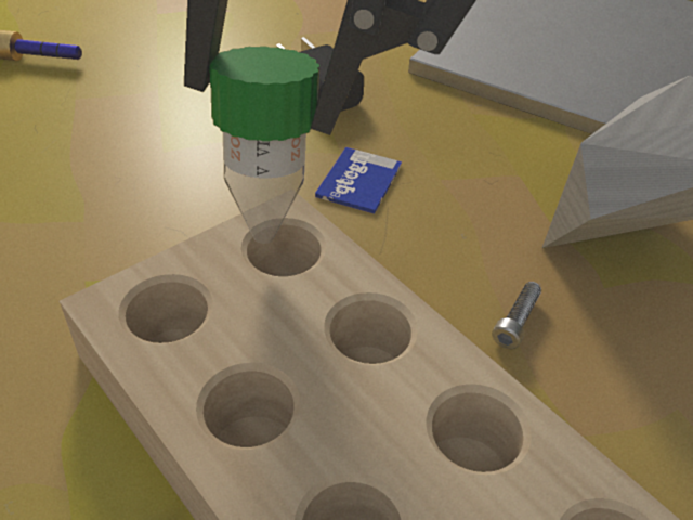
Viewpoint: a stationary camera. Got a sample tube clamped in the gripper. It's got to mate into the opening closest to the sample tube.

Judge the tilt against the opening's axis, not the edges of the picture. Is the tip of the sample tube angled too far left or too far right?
Too far left

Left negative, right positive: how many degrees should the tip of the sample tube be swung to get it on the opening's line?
3°

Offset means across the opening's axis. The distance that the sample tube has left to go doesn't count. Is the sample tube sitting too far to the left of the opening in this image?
Yes

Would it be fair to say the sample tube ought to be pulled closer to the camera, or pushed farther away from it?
pushed

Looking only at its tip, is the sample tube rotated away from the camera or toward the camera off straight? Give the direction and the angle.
Toward the camera, 11°
